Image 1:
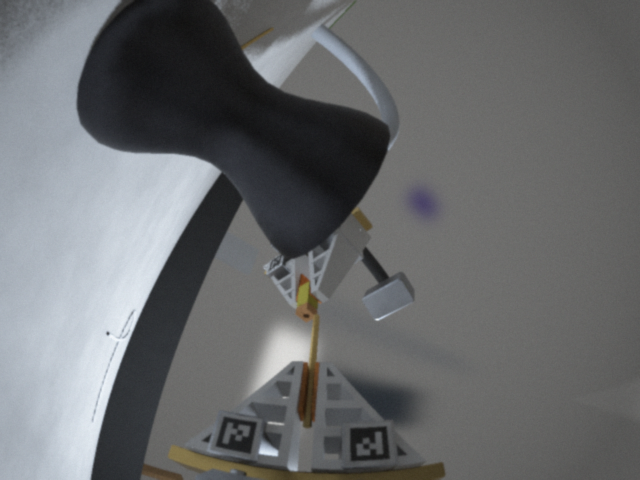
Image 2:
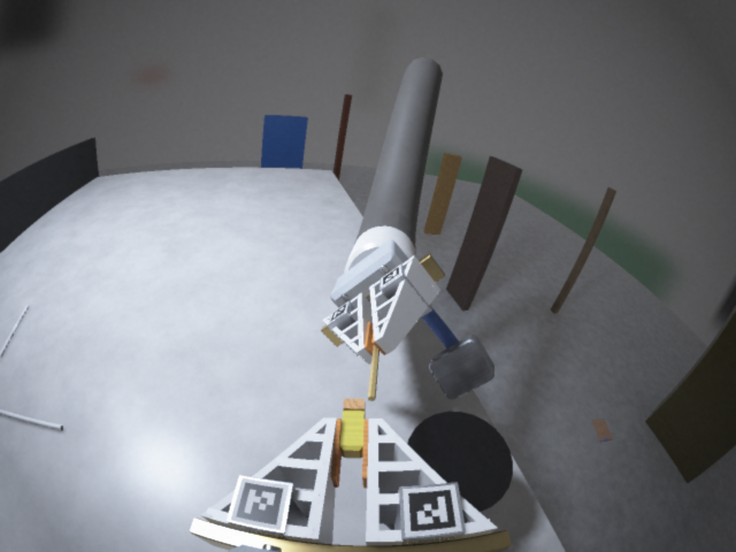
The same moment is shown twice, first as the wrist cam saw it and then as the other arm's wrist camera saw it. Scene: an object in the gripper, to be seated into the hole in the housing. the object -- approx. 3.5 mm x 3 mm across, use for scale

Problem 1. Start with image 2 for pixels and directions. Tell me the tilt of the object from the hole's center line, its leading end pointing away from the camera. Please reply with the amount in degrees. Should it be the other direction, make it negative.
-5
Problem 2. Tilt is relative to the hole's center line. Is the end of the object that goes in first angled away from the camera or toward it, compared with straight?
toward
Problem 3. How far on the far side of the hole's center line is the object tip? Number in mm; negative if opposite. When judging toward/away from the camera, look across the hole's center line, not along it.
-1.3
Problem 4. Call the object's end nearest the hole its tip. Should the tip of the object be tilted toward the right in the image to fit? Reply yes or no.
yes
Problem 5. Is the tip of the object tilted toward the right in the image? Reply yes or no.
no
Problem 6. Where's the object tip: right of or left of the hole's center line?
Right
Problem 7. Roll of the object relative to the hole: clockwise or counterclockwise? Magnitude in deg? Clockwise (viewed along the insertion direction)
Can't tell exactly from this view: probably between 28 degrees clockwise and 16 degrees counterclockwise. I'd look again from closer, or from another side.
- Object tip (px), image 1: (316, 315)
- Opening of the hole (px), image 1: (306, 315)
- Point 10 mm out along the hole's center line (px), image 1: (304, 330)
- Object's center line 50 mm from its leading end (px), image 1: (309, 397)
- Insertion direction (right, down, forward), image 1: [0.04, -0.55, 0.83]
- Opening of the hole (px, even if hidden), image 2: (354, 405)
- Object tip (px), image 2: (371, 398)
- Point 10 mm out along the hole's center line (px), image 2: (355, 387)
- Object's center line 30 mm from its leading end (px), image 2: (375, 356)
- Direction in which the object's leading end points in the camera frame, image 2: [-0.08, 0.38, -0.92]
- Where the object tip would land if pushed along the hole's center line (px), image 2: (371, 404)
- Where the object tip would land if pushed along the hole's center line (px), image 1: (316, 312)
